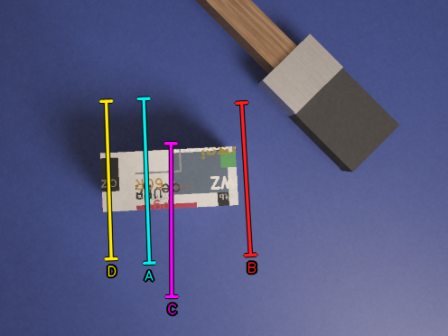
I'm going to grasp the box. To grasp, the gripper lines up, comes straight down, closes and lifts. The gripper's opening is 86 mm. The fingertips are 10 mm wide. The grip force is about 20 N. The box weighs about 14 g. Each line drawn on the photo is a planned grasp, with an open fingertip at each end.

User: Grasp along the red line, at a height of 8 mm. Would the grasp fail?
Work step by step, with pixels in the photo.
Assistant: Open fingertips: (241, 102) and (250, 255)
Way in: clear.
Between the pads: nothing. They close 3 mm to the side of it.
Answer: Yes.
